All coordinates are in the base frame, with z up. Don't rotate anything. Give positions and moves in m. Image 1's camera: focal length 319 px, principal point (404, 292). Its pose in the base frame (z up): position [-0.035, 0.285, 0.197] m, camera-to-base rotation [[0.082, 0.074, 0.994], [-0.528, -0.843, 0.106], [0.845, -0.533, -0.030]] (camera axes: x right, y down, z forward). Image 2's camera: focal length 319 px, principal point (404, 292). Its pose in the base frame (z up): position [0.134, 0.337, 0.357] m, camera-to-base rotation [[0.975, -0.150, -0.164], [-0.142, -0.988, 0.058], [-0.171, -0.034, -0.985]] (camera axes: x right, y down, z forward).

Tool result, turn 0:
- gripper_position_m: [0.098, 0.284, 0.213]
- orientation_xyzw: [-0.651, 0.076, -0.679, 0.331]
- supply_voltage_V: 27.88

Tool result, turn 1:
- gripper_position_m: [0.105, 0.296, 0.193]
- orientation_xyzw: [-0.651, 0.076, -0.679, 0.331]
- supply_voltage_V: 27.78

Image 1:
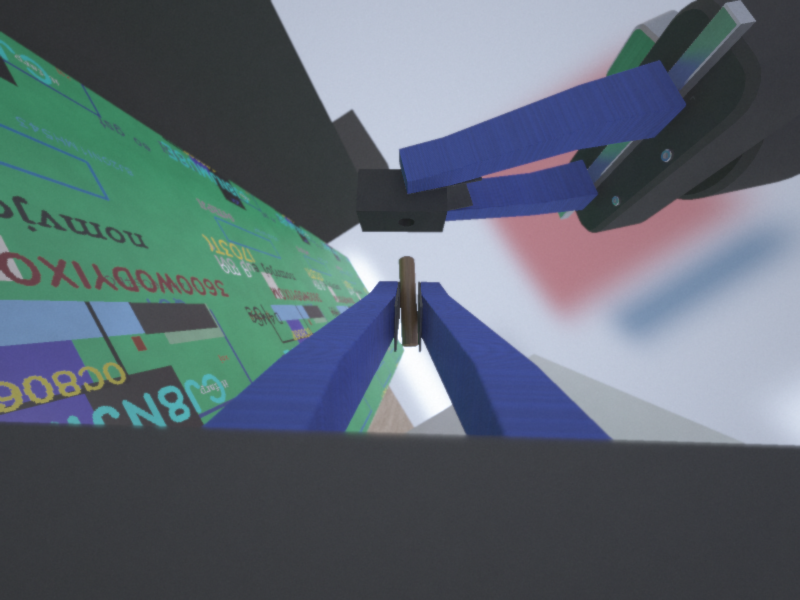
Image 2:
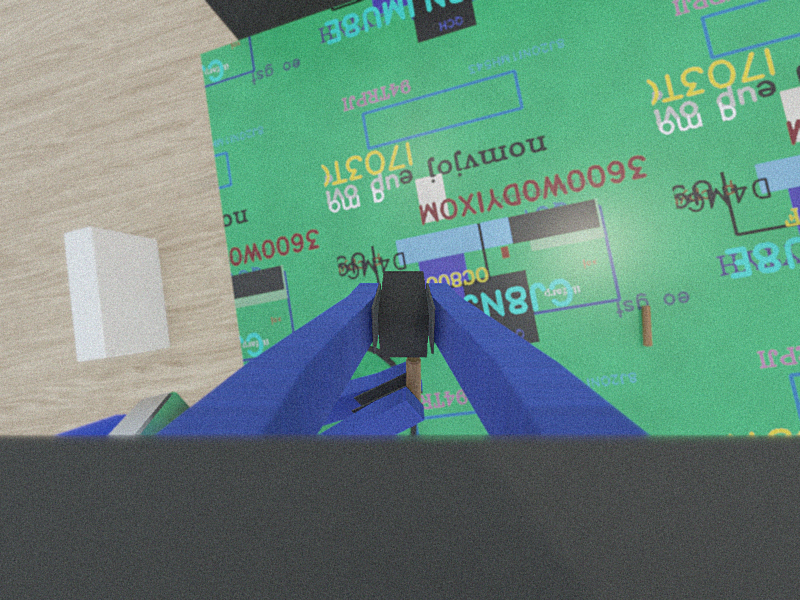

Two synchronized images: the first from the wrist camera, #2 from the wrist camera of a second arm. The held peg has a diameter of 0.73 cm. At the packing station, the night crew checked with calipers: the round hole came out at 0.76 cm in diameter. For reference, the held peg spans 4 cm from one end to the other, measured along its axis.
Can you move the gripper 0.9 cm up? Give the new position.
[0.105, 0.296, 0.202]
